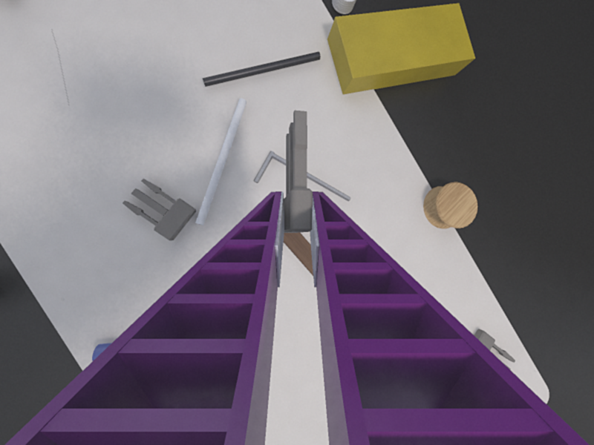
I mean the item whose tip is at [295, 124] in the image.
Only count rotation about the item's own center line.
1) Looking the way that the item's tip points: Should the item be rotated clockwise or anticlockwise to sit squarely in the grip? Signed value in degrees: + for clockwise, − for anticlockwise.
-10

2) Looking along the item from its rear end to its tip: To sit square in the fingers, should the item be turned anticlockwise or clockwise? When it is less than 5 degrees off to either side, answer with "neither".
anticlockwise

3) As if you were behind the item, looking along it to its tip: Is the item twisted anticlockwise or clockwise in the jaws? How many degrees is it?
clockwise, 10 degrees
